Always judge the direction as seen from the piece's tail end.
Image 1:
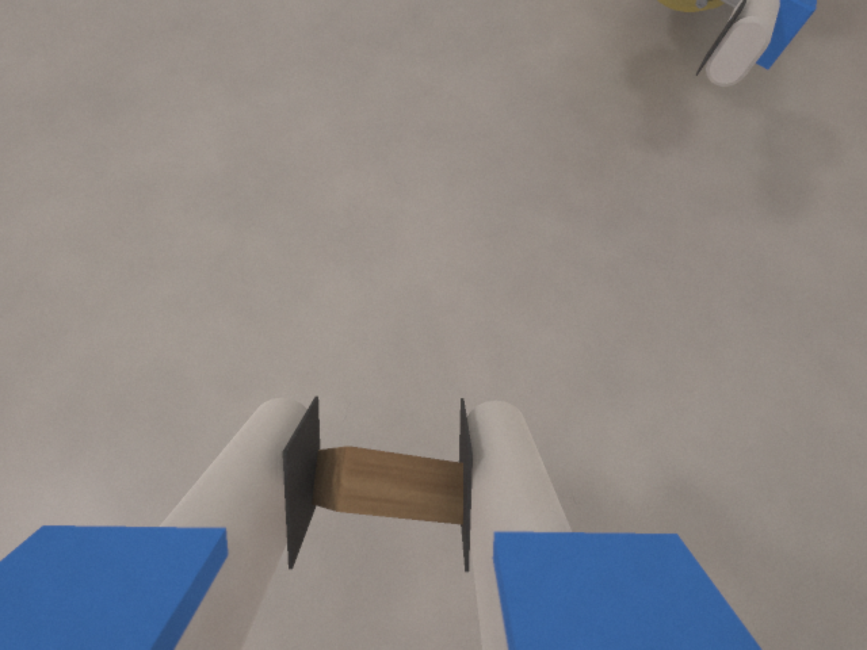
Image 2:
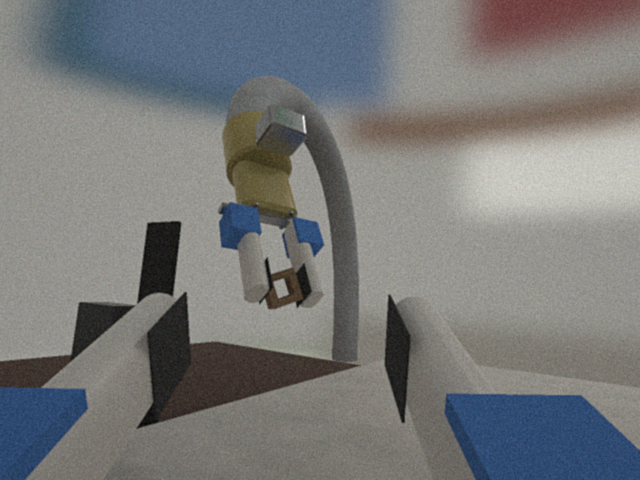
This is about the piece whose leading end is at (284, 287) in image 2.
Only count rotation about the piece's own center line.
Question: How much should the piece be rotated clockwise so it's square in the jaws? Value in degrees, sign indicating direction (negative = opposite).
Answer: -23
